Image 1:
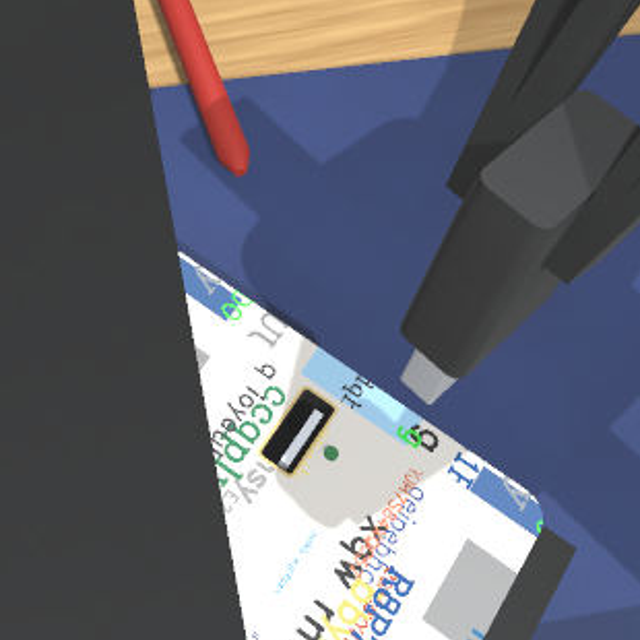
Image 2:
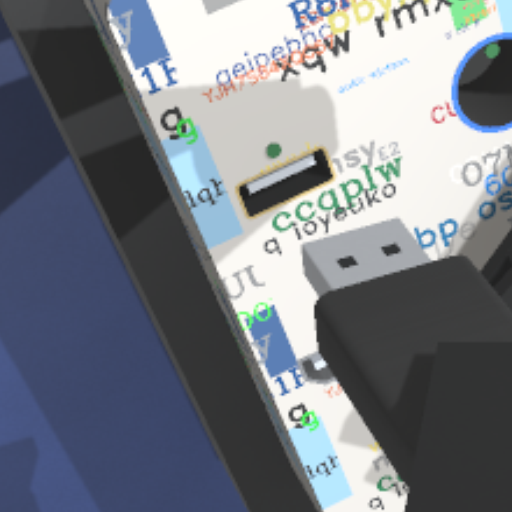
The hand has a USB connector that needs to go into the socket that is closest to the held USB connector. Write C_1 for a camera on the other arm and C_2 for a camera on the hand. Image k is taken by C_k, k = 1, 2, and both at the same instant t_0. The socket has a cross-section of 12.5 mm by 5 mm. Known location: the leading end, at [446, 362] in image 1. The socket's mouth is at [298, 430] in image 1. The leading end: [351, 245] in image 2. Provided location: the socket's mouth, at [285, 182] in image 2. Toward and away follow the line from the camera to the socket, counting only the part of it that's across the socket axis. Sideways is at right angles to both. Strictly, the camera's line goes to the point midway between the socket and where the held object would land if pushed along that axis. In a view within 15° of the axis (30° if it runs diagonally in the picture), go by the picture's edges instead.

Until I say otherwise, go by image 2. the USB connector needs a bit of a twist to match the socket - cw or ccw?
ccw
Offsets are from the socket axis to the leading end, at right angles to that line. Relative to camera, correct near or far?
Far
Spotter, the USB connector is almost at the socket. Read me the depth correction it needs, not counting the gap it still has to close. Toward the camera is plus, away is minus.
-9.9 mm
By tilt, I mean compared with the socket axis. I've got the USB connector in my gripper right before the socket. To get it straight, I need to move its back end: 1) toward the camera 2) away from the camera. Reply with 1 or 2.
1
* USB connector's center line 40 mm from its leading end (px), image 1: [563, 159]
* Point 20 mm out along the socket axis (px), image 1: [337, 367]
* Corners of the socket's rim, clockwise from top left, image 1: [305, 387], [335, 408], [290, 475], [259, 453]
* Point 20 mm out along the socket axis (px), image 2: [339, 254]
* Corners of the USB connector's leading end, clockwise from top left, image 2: [299, 243], [398, 215], [400, 248], [303, 275]
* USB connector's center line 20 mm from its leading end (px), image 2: [422, 344]
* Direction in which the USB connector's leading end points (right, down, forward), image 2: [-0.44, -0.61, 0.65]
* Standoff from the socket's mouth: 33.7 mm
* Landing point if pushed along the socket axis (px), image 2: [256, 121]
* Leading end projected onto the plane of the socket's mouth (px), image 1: [362, 471]
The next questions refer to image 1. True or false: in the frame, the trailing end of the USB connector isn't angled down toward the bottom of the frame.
True
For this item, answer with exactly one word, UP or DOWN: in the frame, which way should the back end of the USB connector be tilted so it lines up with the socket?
DOWN
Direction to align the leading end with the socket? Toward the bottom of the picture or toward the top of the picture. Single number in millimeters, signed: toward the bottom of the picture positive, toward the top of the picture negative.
-5.3
